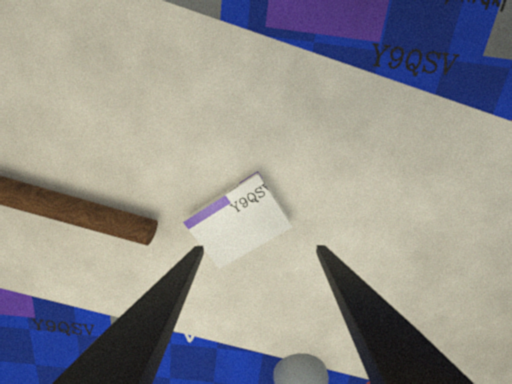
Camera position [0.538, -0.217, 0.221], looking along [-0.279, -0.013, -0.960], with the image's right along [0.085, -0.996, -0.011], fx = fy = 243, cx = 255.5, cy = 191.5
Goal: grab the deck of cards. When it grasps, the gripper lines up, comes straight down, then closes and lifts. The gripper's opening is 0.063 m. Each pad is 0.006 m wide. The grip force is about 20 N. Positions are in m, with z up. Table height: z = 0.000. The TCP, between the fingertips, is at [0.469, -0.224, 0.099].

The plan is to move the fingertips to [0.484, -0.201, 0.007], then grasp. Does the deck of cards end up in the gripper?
No.

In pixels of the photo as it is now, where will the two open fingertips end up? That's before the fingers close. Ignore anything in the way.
[201, 181] and [270, 180]
